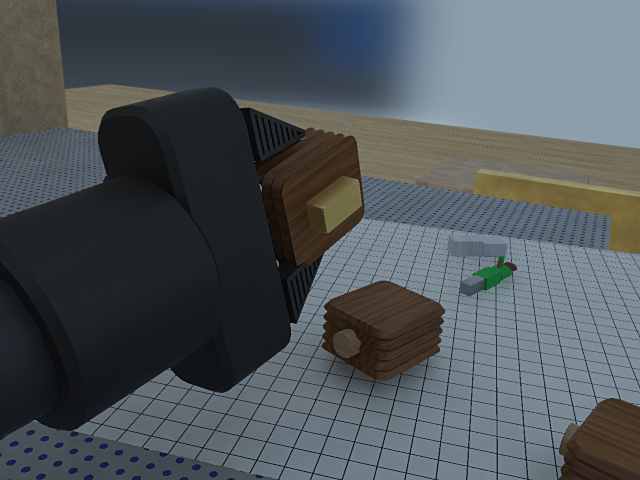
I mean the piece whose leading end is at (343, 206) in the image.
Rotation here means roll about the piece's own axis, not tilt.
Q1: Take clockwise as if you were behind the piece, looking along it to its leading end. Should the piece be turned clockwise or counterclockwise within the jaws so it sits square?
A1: counterclockwise
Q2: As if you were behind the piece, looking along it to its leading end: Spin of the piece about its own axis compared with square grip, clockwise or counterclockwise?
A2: clockwise
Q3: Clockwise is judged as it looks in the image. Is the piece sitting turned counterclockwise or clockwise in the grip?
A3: counterclockwise
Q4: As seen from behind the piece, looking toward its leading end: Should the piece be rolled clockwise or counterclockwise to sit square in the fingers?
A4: counterclockwise
